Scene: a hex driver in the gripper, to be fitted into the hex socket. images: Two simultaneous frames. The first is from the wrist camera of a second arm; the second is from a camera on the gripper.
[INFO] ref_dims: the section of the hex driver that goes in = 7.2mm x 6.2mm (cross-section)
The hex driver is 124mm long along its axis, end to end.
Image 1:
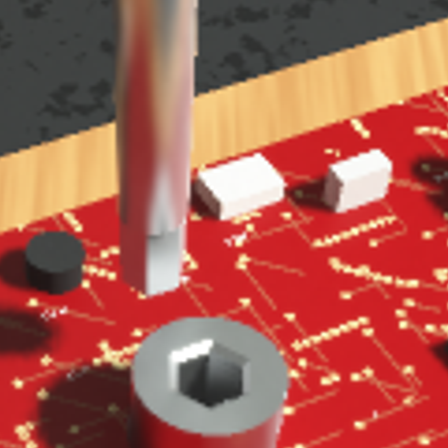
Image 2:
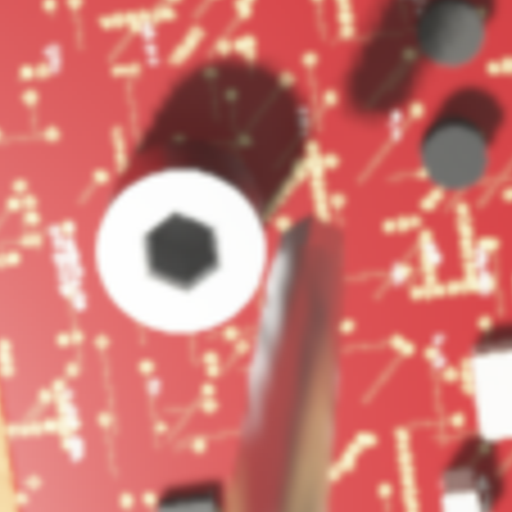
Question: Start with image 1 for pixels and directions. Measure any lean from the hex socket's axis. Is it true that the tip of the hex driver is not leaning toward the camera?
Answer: Yes

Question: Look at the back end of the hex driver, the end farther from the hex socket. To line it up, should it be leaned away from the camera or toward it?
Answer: Away

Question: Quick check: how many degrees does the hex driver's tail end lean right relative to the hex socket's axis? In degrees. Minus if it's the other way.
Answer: -3

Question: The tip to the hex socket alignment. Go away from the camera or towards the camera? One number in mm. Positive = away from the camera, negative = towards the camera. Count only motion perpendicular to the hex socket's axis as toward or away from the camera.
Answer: -11.0

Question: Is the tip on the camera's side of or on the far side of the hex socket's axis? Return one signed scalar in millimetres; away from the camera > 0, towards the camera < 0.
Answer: 11.0
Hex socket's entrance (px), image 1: (210,373)
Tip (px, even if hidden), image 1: (152,273)
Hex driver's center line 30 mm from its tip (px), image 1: (154,49)
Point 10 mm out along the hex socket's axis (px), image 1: (220,304)
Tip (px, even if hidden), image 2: (312,247)
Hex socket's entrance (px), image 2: (181,251)
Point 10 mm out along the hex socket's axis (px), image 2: (176,295)
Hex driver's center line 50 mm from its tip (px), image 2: (282,467)
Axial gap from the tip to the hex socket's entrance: 2.5 mm
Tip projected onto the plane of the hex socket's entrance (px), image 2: (312,237)
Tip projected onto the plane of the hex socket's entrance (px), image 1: (151,290)

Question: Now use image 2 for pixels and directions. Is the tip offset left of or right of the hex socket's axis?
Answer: Right

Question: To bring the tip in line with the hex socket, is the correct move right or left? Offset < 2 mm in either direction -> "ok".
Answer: Left
